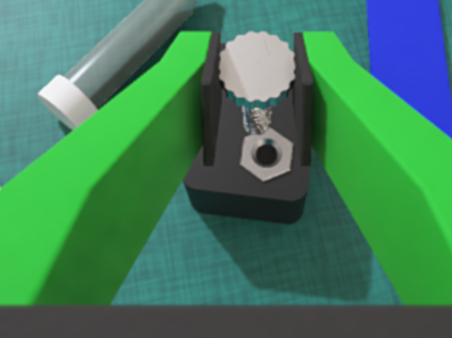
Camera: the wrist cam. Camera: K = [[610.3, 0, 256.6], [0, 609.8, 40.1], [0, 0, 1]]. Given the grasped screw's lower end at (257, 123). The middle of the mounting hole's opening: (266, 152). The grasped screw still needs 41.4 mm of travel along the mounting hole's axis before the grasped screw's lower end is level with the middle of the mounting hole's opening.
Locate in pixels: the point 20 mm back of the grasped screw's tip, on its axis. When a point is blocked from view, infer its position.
(257, 96)

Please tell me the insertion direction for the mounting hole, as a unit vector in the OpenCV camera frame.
[0.01, 0.52, 0.85]

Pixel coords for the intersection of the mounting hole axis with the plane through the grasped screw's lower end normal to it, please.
(267, 103)

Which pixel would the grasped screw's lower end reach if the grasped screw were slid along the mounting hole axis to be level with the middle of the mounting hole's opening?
(258, 170)

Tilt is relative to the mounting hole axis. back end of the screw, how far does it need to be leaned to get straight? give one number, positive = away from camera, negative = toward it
+3°

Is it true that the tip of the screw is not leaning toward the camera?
Yes

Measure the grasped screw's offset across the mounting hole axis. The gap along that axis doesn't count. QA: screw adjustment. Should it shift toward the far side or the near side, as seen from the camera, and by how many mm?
Far side, 6.7 mm

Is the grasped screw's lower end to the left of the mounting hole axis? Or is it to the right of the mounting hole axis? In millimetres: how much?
3.0 mm left

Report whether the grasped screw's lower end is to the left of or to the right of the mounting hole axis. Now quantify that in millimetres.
3.0 mm left
